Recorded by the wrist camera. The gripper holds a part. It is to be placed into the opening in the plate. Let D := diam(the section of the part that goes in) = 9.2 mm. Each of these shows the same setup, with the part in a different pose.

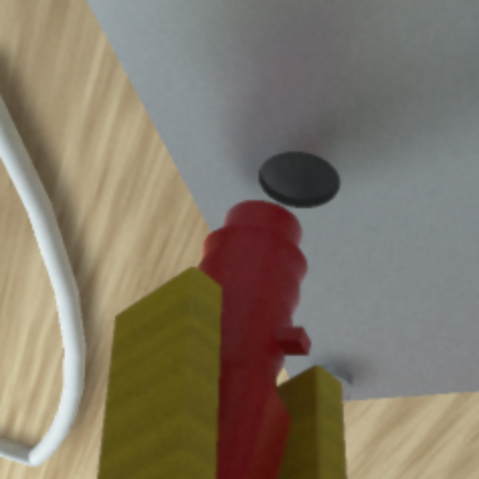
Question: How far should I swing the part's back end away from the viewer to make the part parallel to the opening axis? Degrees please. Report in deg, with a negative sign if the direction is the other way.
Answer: -4

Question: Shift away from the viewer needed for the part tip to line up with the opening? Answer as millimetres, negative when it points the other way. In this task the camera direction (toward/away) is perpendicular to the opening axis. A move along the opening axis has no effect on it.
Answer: -3.3

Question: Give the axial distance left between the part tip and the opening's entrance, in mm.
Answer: 4.6 mm

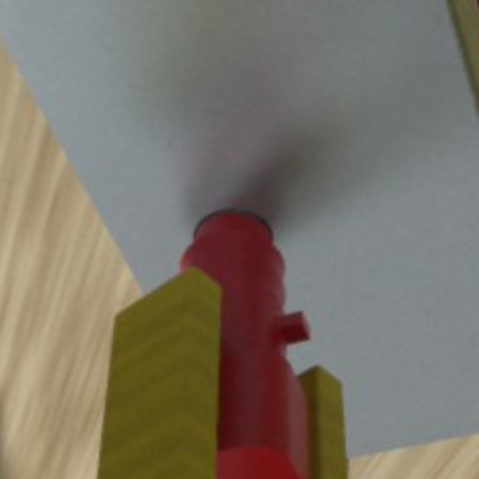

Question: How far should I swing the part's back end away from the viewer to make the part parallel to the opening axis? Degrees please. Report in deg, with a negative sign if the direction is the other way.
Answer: 0

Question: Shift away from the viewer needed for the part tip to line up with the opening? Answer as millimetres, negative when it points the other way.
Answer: 0.0

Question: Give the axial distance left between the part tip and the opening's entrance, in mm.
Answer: 0.1 mm

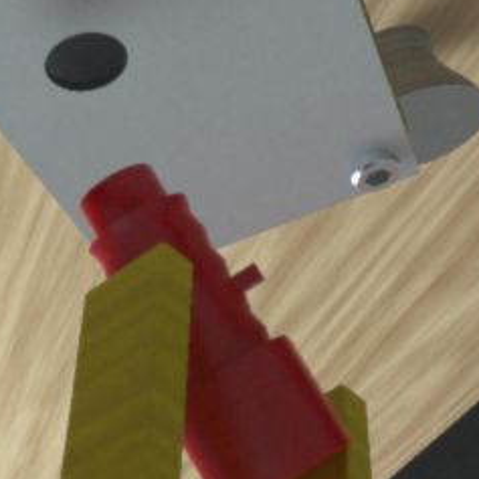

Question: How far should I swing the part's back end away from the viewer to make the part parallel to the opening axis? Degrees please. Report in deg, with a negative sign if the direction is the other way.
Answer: -20

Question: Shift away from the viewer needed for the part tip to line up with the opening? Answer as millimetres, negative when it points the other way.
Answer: -3.8

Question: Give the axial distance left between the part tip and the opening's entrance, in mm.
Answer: 15.2 mm

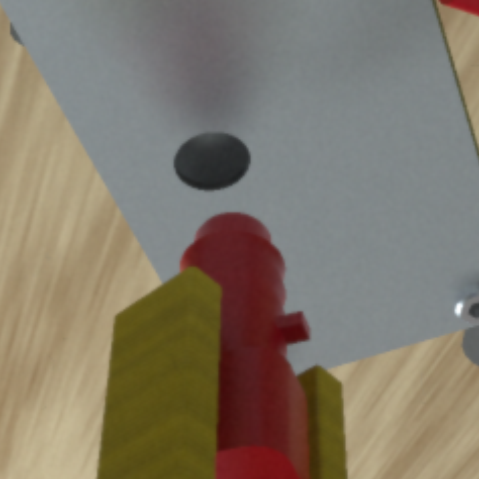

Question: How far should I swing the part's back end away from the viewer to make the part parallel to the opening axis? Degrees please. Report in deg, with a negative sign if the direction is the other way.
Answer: 2

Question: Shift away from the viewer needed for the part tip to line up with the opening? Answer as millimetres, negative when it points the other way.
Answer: -1.8

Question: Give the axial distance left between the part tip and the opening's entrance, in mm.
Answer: 12.4 mm

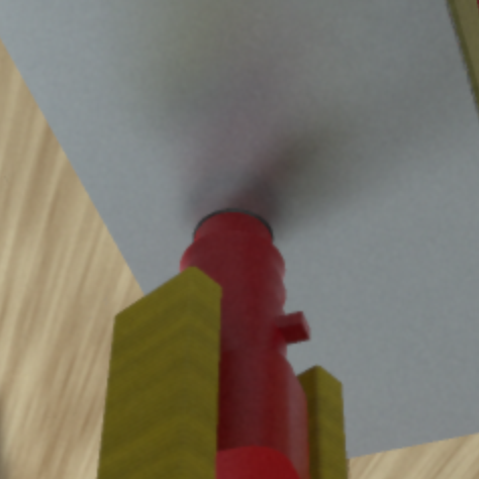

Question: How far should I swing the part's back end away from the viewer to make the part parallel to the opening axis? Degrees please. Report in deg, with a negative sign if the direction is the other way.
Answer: 0

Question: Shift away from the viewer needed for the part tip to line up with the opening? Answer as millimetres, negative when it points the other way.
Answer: 0.0

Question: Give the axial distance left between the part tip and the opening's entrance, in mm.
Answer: 0.2 mm
